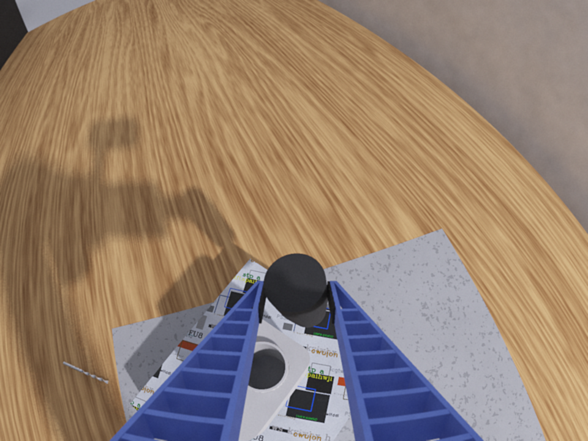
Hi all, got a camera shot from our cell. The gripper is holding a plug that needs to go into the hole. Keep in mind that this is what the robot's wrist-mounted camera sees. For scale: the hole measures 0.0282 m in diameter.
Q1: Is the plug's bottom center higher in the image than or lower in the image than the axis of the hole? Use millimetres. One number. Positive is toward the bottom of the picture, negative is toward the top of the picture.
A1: -32
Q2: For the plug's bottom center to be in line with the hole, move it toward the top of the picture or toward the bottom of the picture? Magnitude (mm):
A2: 32 mm down
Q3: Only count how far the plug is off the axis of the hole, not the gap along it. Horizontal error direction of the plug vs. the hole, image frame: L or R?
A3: R
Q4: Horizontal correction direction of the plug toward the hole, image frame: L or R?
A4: L
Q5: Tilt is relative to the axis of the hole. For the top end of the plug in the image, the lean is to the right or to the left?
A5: left
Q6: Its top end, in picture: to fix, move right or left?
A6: right
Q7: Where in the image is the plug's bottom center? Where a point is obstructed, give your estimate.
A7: [307, 309]
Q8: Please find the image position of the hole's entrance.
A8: [261, 366]
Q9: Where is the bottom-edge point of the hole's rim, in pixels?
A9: [260, 389]
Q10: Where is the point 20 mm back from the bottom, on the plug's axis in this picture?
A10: [302, 298]
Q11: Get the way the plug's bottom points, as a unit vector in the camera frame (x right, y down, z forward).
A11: [0.17, 0.52, 0.83]
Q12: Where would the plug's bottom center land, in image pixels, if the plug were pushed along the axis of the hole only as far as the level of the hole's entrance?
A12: [307, 315]
